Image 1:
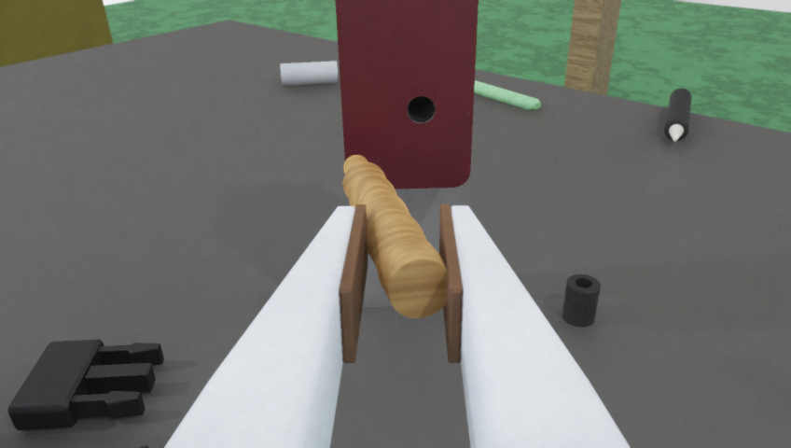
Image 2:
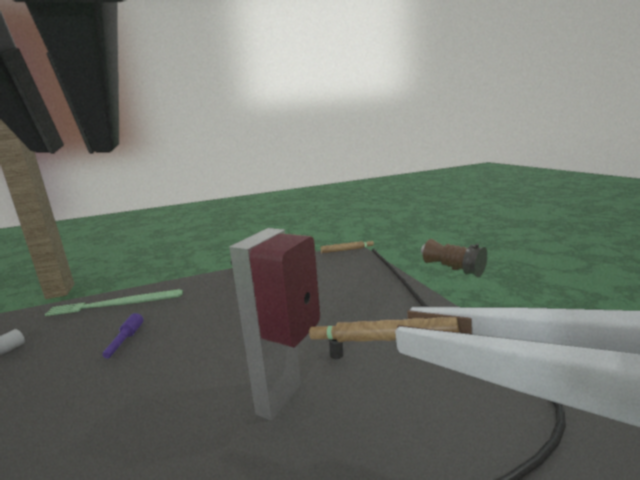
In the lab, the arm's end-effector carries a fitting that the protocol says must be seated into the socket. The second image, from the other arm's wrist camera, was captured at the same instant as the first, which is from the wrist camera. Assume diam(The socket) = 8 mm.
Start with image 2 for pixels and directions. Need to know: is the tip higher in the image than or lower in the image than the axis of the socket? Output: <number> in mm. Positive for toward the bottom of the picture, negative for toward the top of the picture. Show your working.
Tip at x=311, y=333, socket at x=307, y=298
Gap along the axis ≈ 13.5 mm
Pushed straight in, it lands at x=293, y=328
Its miss has a component of 32.9 px toward the bottom of the picture
Scale that way ≈ 1.58 px/mm
Offset = 32.9 / 1.58 = 20.8 mm
Answer: +20.8

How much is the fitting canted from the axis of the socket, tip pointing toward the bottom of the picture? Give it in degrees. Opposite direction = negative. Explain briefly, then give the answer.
Tip at x=311, y=333
50 mm back along its center line: x=392, y=330
If it were straight, that would be at x=390, y=352
The difference has a component of 22.2 px toward the top of the picture
At about 1.85 px/mm, that's 22.2 / 1.85 = 12.0 mm
Its rear end leans asin(12.0 / 50) = 14° that way, so its tip points toward the bottom of the picture
Answer: +14

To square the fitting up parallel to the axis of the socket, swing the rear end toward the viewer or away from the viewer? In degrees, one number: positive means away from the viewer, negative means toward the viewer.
-2

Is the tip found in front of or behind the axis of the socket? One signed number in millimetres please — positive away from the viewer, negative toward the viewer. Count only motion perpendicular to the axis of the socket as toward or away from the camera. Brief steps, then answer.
Image 2: tip at x=311, y=333, socket at x=307, y=298
Image 1: tip at x=356, y=167, socket at x=421, y=109
Let g be the gap along the axis, d the offset away from image 2's camera, and s the offset downward in image 2
s ≈ 20.9 mm
In image 2 it looks 6.9 mm out along the axis: 0.88 g + 0.48 d - 0.02 s = 6.9
In image 1 it looks -21.1 mm across the axis (right is positive): 0.73 d - 0.69 s = -21.1
Solving: g = 13.3 mm, d = -9.1 mm
Answer: -9.1

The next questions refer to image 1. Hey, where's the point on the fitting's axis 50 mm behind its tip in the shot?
x=385, y=222

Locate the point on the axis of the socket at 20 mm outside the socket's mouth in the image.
x=425, y=134

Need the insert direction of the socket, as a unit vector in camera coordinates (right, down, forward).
[-0.02, -0.49, 0.87]

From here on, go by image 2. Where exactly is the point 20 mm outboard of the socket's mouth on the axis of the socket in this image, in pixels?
x=334, y=303

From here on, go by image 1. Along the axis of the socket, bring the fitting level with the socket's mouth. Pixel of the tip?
x=357, y=149

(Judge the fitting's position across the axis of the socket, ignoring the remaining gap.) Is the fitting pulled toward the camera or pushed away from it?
pushed

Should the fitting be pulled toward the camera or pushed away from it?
pulled

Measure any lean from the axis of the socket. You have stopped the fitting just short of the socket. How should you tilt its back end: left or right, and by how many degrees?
Left, 10°
